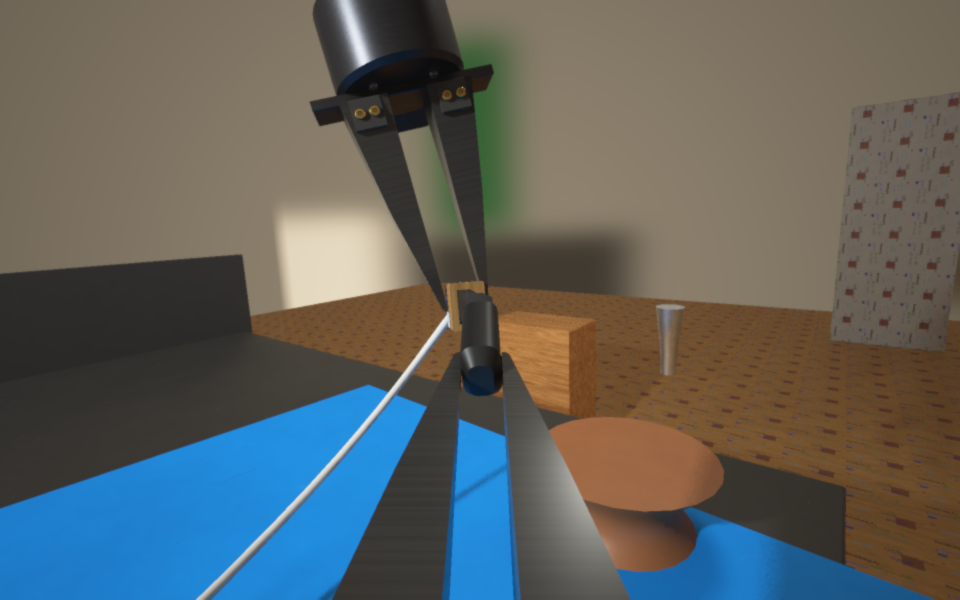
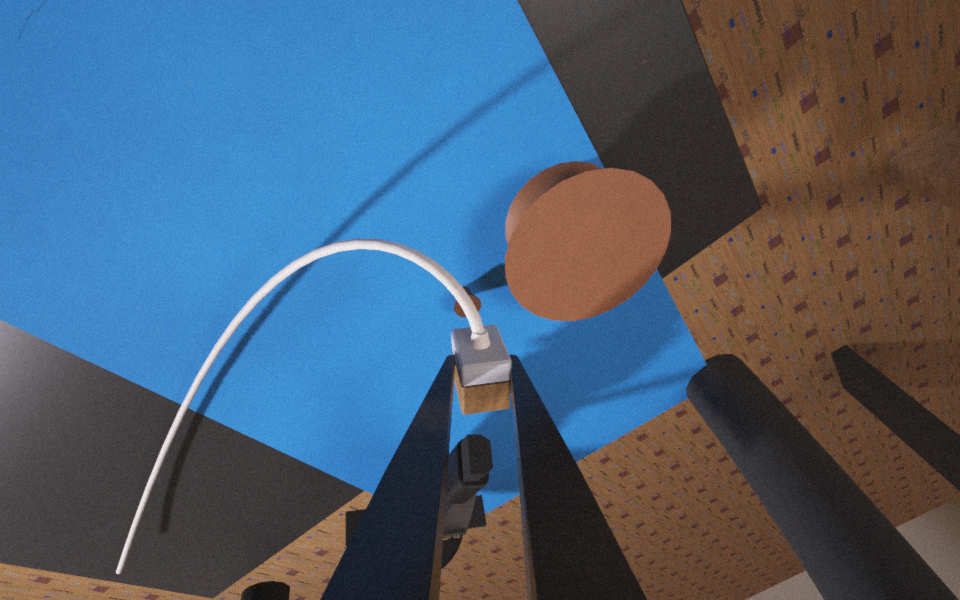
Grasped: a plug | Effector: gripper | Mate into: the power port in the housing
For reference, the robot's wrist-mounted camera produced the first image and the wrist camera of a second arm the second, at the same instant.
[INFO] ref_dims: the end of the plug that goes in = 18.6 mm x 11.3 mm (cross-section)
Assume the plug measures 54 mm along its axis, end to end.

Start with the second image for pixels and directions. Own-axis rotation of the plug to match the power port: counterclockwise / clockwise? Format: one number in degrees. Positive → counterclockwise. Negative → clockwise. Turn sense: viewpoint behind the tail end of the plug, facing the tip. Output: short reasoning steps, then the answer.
Across its tip, its midline runs from [478, 434] to [482, 474]
Matched to the power port, that would run from [477, 434] to [483, 474]
So it's rolled about 2° counterclockwise
=> -2
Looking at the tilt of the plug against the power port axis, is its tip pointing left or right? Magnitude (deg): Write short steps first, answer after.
Tip at [480, 453]
50 mm back along its center line: [454, 481]
If it were straight, that would be at [480, 521]
The difference has a component of 26.7 px left
At about 1.86 px/mm, that's 26.7 / 1.86 = 14.4 mm
Its tail end leans asin(14.4 / 50) = 17° that way, so its tip points right
=> 17° right
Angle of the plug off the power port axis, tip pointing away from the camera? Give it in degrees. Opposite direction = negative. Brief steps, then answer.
Tip at [480, 453]
50 mm back along its center line: [454, 481]
If it were straight, that would be at [480, 521]
The difference has a component of 31.9 px away from the camera
At about 1.64 px/mm, that's 31.9 / 1.64 = 19.5 mm
Its tail end leans asin(19.5 / 50) = 23° that way, so its tip points towards the camera
=> -23
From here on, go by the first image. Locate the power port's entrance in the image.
[468, 306]
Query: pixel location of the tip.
[481, 309]
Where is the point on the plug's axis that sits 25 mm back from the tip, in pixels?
[481, 338]
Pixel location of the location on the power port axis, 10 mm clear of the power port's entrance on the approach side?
[471, 307]
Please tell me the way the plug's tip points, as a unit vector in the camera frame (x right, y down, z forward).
[0.00, -0.48, 0.88]
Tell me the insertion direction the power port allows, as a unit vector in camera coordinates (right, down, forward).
[-0.18, -0.03, 0.98]
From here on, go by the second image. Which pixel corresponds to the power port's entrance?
[480, 389]
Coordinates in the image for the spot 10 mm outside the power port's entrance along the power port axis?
[480, 407]
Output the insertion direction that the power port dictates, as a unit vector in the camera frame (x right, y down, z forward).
[0.00, -0.87, -0.49]
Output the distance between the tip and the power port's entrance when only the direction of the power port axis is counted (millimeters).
38.6
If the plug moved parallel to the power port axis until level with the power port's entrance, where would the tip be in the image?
[480, 390]
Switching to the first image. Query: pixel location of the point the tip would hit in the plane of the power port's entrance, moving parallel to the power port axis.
[468, 306]
